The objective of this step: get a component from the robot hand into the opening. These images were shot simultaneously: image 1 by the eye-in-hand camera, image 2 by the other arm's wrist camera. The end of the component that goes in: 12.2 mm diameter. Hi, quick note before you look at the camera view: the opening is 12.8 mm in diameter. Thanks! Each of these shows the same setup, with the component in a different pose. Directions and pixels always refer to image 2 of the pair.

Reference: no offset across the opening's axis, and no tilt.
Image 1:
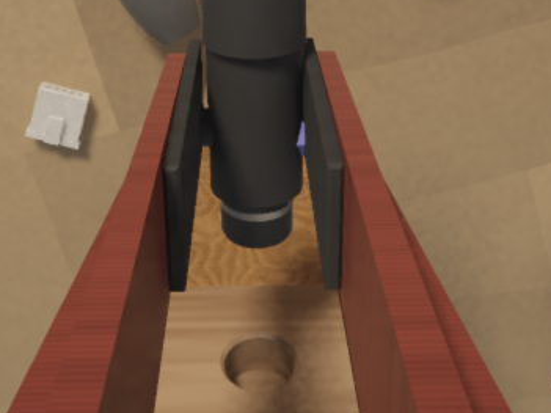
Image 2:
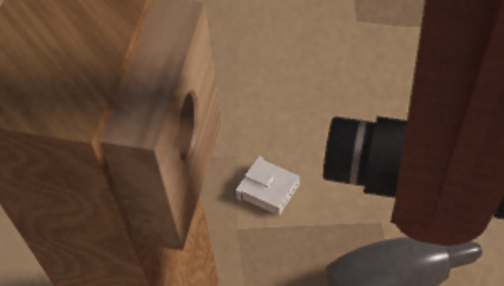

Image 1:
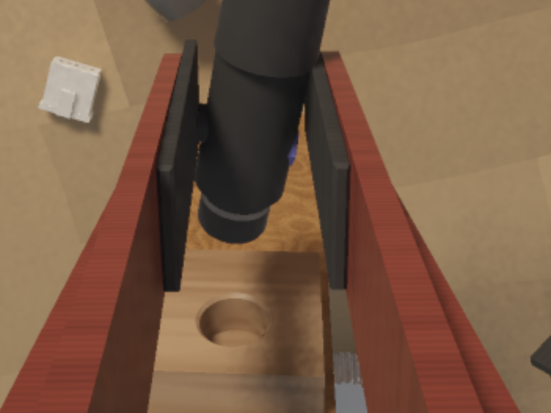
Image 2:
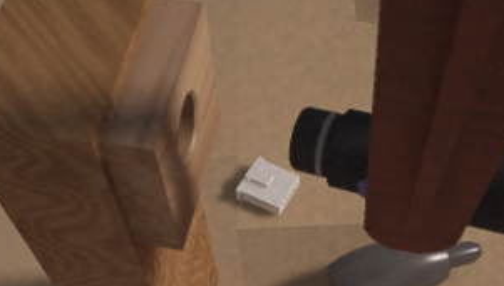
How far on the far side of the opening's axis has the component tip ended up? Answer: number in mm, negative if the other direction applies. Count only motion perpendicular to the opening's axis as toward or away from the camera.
-1.8

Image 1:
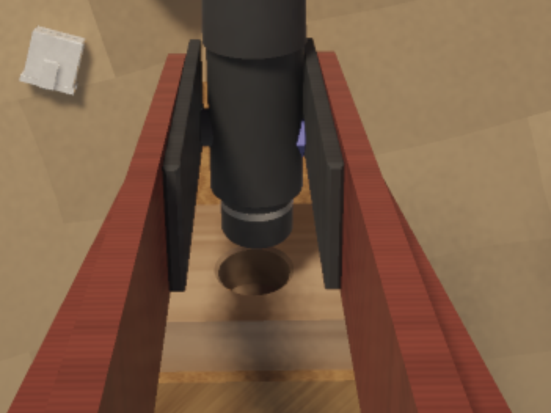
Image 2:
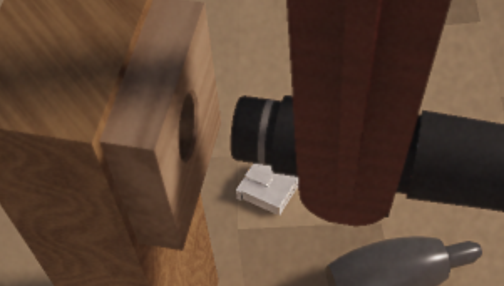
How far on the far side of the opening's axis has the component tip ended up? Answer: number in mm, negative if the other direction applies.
-2.5

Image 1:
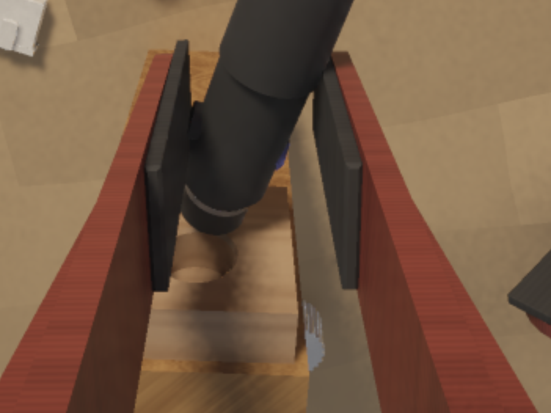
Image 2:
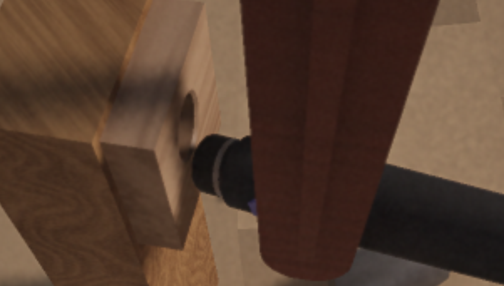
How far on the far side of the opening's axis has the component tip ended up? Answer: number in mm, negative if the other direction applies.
5.1

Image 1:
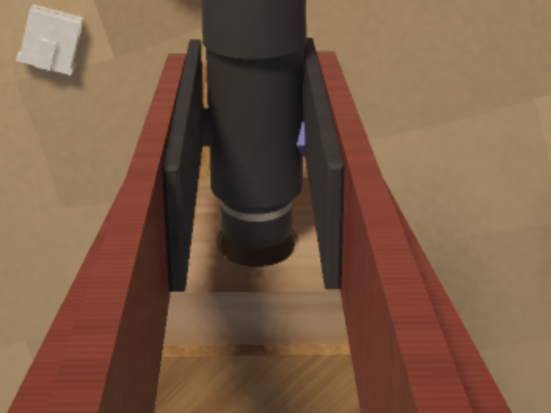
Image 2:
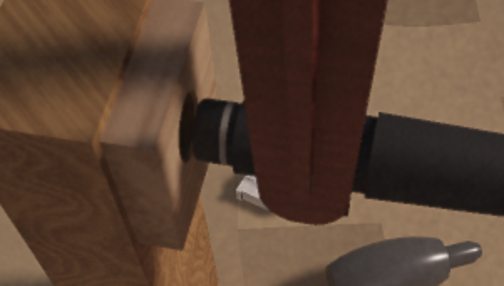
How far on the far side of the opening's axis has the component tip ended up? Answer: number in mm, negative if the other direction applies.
0.2
